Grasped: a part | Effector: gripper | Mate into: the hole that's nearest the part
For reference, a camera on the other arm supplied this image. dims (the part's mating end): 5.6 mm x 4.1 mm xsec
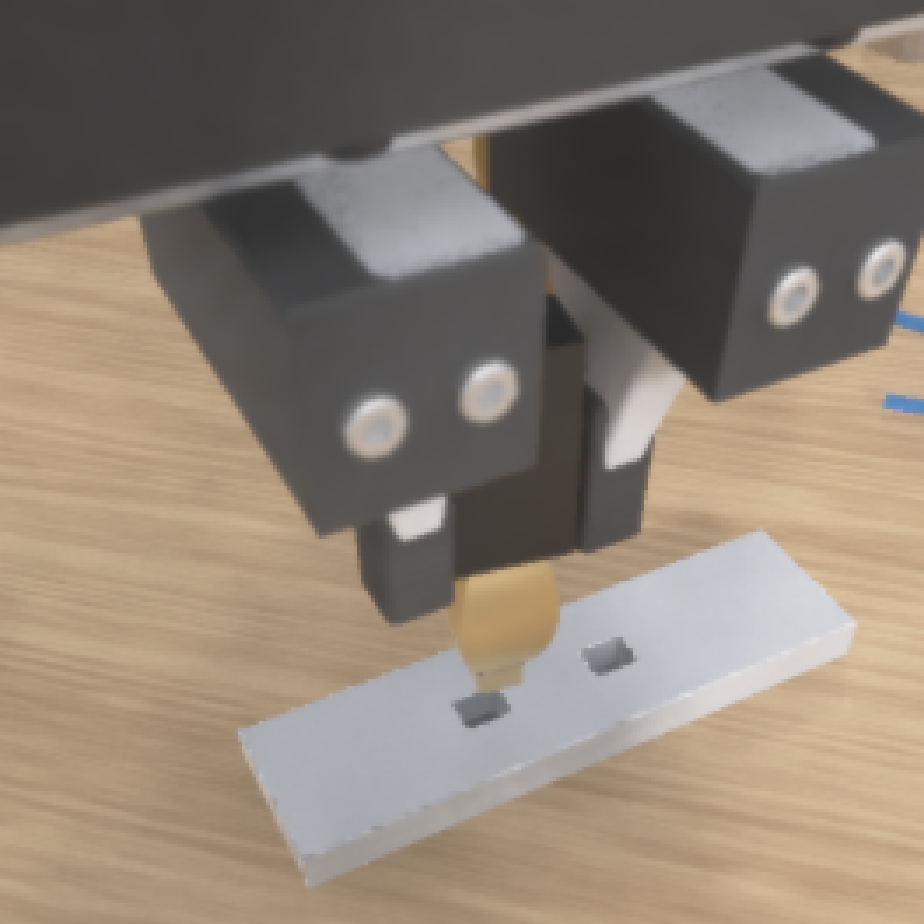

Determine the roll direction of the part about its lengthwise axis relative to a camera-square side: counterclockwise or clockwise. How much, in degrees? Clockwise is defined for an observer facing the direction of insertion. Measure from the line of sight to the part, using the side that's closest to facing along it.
Counterclockwise, 19 degrees

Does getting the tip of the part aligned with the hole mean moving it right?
No

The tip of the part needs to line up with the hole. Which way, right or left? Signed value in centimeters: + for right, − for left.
-0.18

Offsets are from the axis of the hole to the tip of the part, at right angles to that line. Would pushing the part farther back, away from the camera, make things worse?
No
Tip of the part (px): x=496, y=677
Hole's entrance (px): x=482, y=706
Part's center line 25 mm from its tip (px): x=498, y=513
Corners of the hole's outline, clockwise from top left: x=451, y=702, x=495, y=684, x=513, y=710, x=468, y=729
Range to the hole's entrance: 13.6 cm
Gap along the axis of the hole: 0.72 cm
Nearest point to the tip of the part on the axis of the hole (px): x=481, y=668
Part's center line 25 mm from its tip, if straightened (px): x=497, y=513
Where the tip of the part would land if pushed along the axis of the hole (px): x=496, y=715
